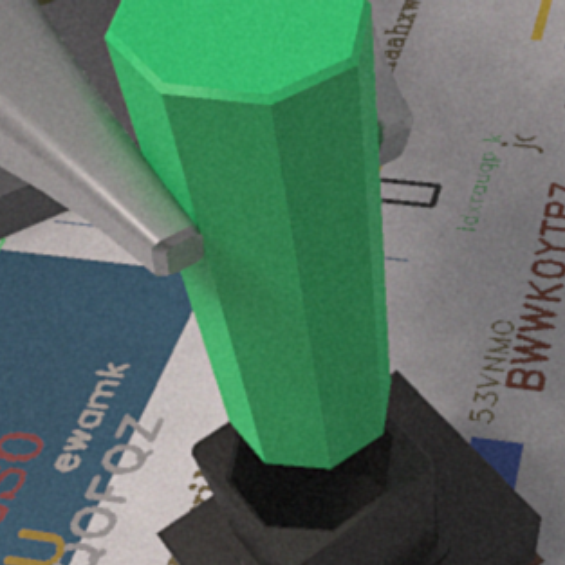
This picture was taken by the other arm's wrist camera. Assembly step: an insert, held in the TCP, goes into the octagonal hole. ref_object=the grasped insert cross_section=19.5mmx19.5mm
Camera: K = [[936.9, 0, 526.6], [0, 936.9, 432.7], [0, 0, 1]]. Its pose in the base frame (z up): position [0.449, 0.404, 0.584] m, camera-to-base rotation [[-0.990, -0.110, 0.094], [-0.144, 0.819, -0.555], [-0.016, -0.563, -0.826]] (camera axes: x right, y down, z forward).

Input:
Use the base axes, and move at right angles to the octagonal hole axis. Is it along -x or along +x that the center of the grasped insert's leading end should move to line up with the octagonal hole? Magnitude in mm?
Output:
+x, 1.2 mm

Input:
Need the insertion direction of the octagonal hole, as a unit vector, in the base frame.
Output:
[0.08, -0.07, -0.99]

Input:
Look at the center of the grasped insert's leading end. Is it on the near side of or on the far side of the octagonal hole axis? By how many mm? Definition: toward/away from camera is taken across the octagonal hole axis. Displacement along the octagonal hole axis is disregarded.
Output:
far side, 1.0 mm

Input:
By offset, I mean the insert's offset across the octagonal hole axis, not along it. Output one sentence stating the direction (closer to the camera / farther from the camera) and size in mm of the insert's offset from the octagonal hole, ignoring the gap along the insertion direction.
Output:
The insert is 1.0 mm farther from the camera.

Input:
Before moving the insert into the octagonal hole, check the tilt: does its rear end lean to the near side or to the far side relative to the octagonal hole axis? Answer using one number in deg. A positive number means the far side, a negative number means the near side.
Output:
1

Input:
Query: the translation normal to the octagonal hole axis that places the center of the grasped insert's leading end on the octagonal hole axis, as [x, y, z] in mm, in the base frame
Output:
[1.2, 1.8, 0.0]

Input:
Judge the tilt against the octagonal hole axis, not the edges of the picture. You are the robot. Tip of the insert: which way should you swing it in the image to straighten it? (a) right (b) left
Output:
a

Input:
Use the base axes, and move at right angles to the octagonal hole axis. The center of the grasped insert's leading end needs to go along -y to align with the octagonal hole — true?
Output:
no

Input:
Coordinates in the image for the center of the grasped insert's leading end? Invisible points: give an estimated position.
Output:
(311, 403)

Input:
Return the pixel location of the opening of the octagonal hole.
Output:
(312, 456)

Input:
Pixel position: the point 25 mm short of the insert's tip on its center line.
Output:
(288, 274)

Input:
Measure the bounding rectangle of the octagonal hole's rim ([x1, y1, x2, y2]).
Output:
[231, 390, 391, 527]

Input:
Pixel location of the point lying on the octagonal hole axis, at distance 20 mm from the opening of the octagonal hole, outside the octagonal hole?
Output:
(288, 378)

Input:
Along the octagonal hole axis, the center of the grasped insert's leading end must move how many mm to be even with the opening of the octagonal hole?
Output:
11.7 mm

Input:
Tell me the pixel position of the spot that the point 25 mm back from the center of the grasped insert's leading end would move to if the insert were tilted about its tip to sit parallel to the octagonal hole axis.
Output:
(278, 280)

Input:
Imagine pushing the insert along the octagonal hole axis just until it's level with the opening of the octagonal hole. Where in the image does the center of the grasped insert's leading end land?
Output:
(323, 446)
